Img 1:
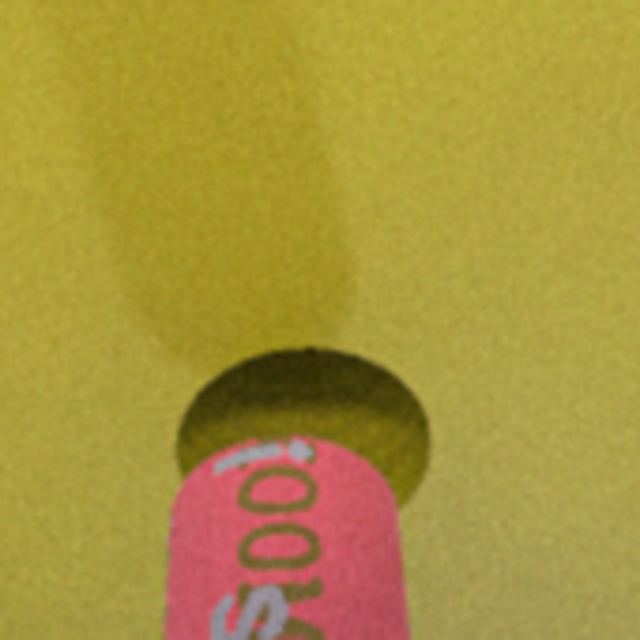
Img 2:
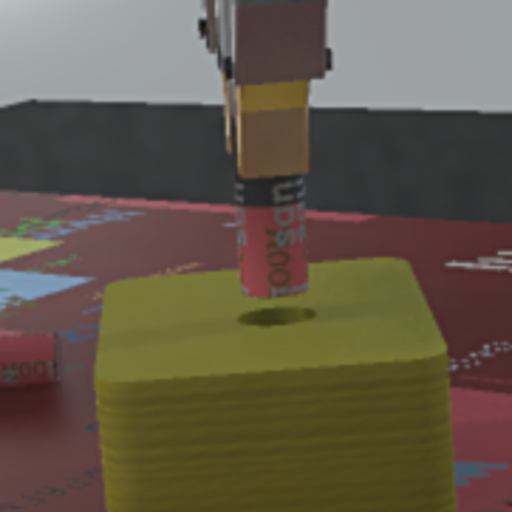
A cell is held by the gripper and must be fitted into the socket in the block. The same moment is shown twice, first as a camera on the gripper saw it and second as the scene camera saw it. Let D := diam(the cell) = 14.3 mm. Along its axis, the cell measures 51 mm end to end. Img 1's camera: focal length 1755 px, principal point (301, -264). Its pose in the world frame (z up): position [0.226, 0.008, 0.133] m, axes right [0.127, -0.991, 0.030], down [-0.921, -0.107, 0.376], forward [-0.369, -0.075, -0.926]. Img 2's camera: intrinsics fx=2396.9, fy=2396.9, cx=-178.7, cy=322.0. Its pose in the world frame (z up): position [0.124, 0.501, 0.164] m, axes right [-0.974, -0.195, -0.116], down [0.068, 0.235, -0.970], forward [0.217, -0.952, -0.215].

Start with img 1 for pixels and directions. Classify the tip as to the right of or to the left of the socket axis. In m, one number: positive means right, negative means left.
-0.0014
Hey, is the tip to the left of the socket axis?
yes
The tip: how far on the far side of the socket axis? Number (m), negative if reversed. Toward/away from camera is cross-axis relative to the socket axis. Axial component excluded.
-0.0001
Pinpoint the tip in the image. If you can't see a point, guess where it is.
(283, 519)
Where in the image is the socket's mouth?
(304, 449)
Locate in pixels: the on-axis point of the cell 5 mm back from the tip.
(285, 586)
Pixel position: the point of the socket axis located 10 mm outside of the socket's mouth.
(309, 573)
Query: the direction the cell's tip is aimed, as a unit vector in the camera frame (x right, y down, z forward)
[-0.03, -0.39, 0.92]
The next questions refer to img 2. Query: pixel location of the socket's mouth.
(276, 316)
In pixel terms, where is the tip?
(274, 291)
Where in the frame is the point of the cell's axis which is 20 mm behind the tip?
(269, 198)
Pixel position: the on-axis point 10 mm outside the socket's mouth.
(272, 270)
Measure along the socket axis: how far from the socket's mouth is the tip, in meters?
0.0058 m
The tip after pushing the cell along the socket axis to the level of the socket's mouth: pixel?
(276, 317)
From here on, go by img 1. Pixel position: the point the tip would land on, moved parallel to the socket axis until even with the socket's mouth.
(281, 448)
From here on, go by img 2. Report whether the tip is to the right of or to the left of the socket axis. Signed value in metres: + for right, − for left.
0.0001
